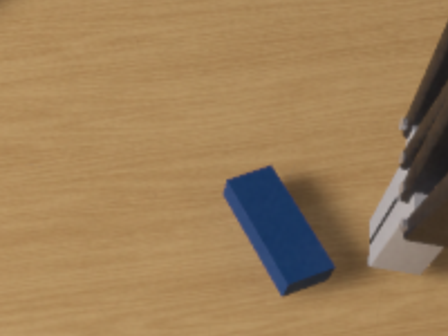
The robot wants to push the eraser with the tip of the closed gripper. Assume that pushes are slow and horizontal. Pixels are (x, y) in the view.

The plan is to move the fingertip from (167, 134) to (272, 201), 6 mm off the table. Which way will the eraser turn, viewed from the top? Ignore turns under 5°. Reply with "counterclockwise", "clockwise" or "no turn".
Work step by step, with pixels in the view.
In the view, it goes mostly right.
The center of mass is at (276, 229).
The push's line passes above the center of mass.
Pushing right, above the center of mass, turns it clockwise.
Answer: clockwise
